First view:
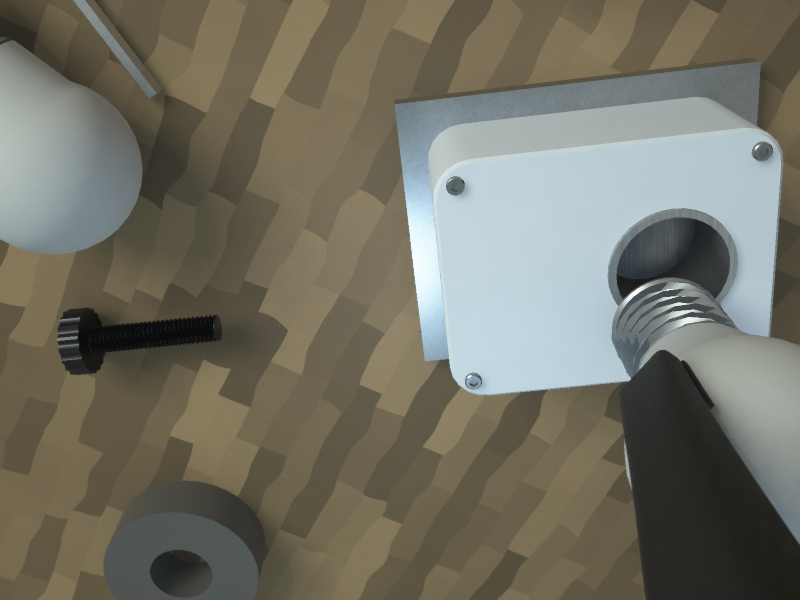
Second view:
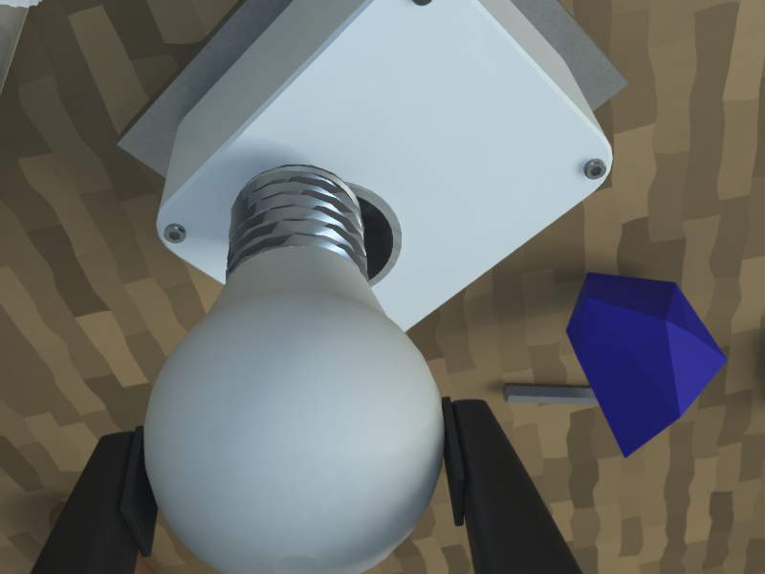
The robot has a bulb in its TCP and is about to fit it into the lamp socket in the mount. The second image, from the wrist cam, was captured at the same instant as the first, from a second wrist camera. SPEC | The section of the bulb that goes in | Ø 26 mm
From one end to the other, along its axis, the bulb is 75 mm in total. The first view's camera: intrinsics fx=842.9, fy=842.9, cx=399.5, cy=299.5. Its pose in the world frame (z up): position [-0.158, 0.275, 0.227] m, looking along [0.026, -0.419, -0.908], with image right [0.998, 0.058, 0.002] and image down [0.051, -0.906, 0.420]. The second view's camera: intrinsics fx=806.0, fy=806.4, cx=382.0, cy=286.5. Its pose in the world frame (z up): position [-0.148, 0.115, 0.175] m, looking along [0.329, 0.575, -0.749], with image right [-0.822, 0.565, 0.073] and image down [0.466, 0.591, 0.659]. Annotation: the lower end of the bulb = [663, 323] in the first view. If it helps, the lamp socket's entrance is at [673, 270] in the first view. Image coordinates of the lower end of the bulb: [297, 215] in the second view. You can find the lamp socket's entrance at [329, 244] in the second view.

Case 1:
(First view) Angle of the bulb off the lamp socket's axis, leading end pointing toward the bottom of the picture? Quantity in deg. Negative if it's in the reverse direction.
0.3
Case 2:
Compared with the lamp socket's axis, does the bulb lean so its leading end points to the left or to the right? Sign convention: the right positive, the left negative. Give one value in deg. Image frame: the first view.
0.1
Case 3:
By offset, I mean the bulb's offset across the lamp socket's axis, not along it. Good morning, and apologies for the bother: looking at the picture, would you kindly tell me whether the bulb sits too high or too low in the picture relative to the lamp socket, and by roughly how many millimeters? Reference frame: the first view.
Too low, by 12.1 mm
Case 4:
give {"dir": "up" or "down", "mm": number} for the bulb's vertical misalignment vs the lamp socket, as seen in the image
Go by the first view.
{"dir": "down", "mm": 12.1}
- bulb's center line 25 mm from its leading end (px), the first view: [697, 375]
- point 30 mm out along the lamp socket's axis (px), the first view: [716, 327]
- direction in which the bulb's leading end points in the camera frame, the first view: [0.00, -0.42, 0.91]
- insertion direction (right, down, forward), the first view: [0.00, -0.42, 0.91]
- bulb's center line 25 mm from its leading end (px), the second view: [297, 301]
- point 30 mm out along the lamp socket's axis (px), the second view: [333, 346]
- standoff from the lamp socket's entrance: 3.9 mm
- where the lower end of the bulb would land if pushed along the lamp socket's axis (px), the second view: [297, 204]
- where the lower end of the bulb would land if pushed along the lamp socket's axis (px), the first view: [658, 316]
